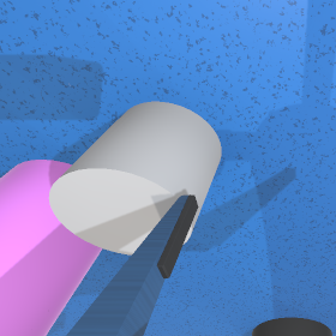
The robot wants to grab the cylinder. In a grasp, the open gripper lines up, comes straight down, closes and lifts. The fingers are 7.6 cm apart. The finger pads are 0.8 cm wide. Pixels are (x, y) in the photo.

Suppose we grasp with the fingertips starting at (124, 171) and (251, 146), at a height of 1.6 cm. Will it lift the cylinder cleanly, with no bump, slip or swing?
No
